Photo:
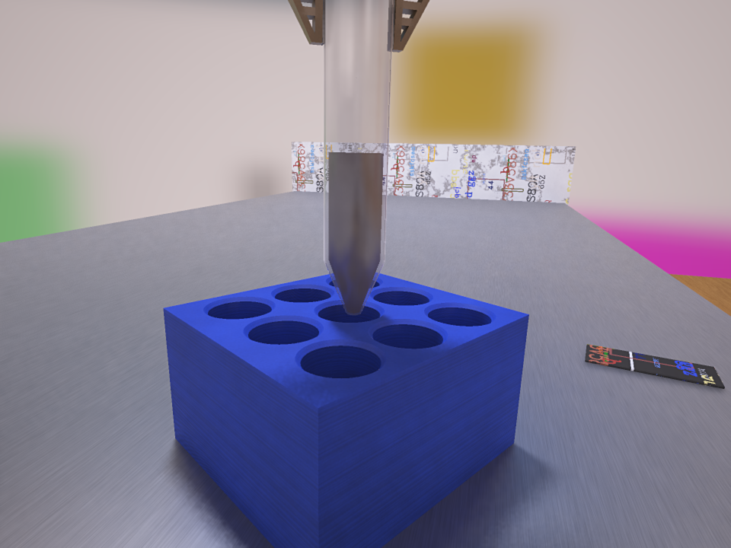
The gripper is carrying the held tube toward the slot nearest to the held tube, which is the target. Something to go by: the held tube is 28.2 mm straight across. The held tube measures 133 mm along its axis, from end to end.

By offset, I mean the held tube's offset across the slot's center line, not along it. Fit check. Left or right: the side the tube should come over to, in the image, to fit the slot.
Left
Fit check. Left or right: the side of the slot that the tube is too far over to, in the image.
Right
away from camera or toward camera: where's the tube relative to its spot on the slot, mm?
toward camera, 7 mm
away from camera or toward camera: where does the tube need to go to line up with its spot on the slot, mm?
away from camera, 7 mm
